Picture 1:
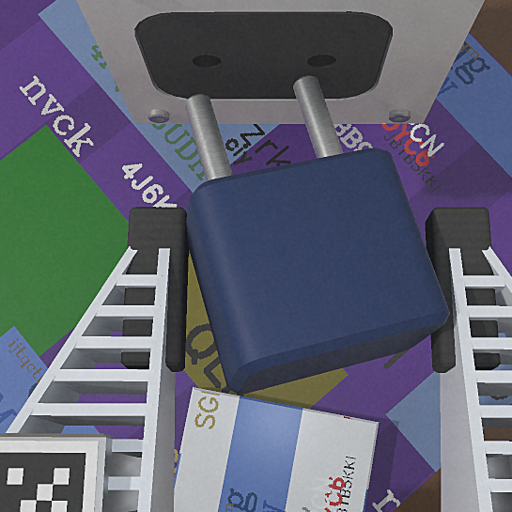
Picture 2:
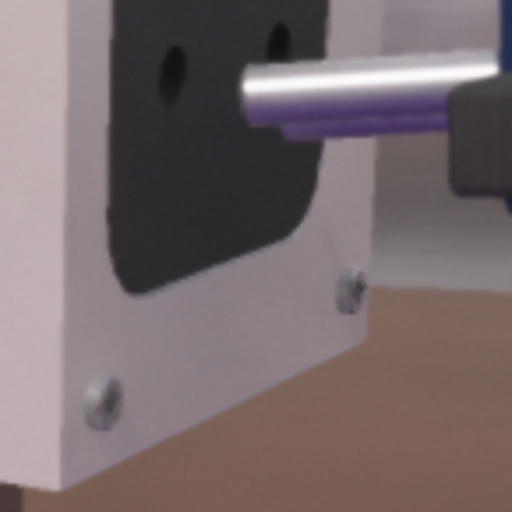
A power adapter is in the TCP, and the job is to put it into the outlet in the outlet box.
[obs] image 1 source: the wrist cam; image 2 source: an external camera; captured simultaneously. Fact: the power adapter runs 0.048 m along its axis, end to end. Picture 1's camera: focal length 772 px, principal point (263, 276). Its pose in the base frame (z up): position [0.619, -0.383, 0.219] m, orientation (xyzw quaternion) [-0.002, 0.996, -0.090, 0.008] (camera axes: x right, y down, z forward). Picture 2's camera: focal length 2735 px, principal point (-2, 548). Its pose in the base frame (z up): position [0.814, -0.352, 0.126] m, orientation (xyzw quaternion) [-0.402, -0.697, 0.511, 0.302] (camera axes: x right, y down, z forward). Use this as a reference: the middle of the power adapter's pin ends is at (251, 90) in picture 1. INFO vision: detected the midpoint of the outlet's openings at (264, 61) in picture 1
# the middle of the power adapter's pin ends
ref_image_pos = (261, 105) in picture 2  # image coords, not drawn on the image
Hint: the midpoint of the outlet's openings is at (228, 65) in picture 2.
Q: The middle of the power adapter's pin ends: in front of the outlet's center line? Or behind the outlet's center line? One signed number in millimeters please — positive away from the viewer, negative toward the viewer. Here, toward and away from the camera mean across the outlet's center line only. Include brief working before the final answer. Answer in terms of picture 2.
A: Picture 2: tip at (261, 105), outlet at (228, 65)
Picture 1: tip at (251, 90), outlet at (264, 61)
Let g be the gap along the axis, d the offset away from picture 2's camera, and s the offset downward in picture 2
s ≈ 2.9 mm
In picture 2 it looks 2.8 mm out along the axis: 0.91 g + 0.42 d = 2.8
In picture 1 it looks -2.2 mm across the axis (right is positive): 0.99 d - 0.13 s = -2.2
Solving: g = 3.9 mm, d = -1.8 mm
Answer: -1.8
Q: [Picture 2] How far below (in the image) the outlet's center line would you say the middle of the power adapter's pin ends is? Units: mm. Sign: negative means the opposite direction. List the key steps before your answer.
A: Tip at (261, 105), outlet at (228, 65)
Gap along the axis ≈ 3.9 mm
Pushed straight in, it lands at (214, 101)
Its miss has a component of 37.9 px toward the bottom of the picture
Scale that way ≈ 13.26 px/mm
Offset = 37.9 / 13.26 = 2.9 mm
Answer: 2.9
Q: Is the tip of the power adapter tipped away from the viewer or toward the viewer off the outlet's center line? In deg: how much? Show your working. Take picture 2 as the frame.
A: If it were straight, the power adapter would be seen about 66° from end-on
It's seen about 82° from end-on
Its tail end leans 82 - 66 = 16° away from the viewer, so its tip points toward the viewer
Answer: Toward, 16 degrees
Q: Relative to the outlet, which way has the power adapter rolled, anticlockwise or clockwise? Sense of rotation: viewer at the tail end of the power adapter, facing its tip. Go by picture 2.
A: Clockwise
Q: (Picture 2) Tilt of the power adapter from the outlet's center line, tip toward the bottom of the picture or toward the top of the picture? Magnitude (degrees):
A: Down, 8 degrees
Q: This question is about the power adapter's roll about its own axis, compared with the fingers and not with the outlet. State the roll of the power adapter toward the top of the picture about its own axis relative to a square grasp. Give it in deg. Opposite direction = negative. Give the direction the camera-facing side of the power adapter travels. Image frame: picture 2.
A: 10
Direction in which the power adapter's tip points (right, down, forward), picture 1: [-0.28, -0.92, 0.28]
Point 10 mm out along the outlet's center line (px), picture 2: (349, 74)
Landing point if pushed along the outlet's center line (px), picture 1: (251, 68)
